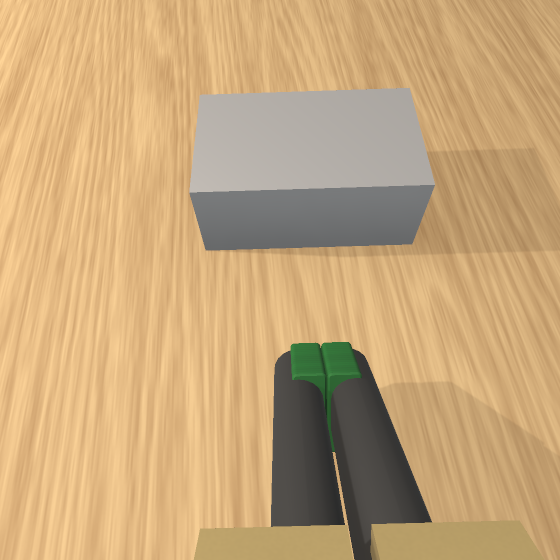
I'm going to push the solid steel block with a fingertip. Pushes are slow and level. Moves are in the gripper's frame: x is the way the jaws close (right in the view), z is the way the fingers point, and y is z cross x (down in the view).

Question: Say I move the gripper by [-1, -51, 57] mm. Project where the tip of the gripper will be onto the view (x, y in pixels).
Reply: [304, 198]

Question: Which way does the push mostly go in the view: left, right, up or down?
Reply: up

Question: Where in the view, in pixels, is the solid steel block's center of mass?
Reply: [306, 170]

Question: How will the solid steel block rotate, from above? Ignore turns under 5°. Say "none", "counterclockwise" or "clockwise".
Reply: none
